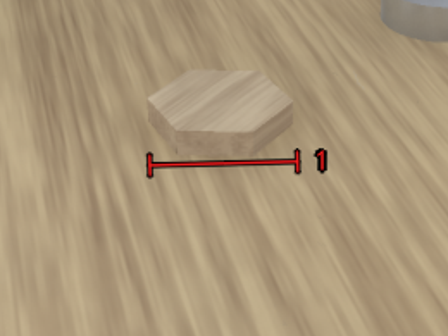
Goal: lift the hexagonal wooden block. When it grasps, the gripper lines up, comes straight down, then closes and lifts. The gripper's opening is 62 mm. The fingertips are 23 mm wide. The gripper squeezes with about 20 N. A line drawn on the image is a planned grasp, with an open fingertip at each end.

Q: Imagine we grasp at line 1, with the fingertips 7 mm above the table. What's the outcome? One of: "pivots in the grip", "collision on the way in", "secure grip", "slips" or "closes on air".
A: closes on air
